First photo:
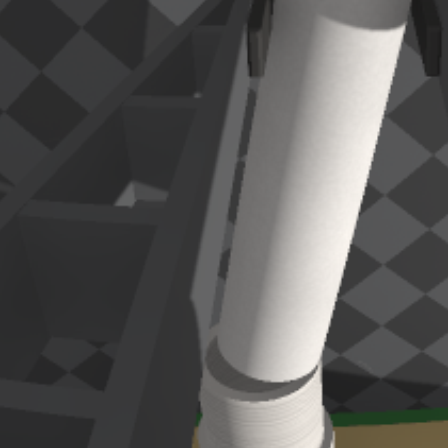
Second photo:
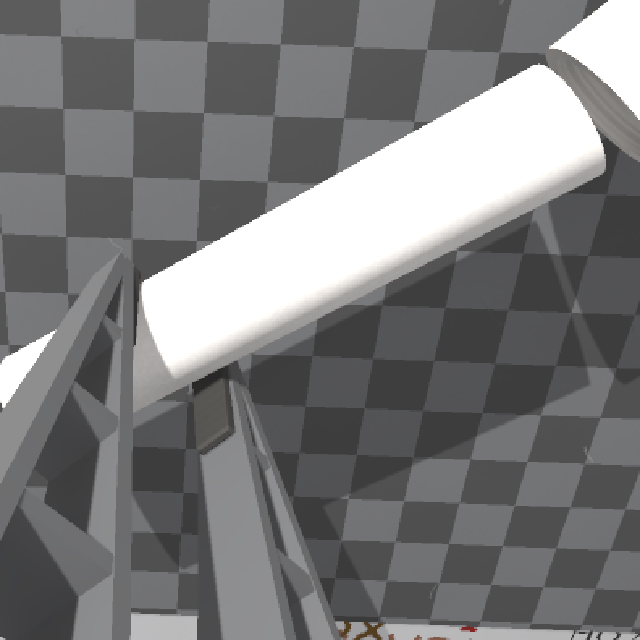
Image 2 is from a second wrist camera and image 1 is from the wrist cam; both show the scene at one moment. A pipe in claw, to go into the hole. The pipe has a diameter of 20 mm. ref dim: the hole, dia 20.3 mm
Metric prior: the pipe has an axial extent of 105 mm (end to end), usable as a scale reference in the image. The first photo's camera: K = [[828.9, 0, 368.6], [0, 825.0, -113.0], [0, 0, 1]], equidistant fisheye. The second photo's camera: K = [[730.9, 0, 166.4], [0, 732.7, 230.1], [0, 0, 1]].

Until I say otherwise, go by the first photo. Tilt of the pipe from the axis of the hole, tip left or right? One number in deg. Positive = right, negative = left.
-11.3
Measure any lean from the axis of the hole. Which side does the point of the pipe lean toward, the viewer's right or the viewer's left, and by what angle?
The viewer's left, 11.3°
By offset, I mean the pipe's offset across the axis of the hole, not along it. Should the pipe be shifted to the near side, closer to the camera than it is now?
No
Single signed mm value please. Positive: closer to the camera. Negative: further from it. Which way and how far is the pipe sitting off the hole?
2.1
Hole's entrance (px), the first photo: [256, 355]
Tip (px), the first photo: [269, 343]
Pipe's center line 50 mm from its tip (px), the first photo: [314, 134]
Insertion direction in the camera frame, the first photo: [0.00, 0.97, 0.25]
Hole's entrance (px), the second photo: [601, 107]
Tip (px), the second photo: [566, 120]
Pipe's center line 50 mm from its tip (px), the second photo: [286, 268]
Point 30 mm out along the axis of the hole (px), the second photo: [443, 225]
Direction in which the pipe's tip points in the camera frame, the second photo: [0.85, -0.48, -0.22]
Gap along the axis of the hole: 5.5 mm
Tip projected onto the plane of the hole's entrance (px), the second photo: [597, 96]
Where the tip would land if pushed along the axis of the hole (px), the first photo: [271, 362]
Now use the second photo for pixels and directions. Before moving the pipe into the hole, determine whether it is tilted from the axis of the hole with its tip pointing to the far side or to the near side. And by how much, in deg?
Far side, 6.2°
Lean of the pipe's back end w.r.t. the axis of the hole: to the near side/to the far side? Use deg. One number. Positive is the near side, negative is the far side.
6.2
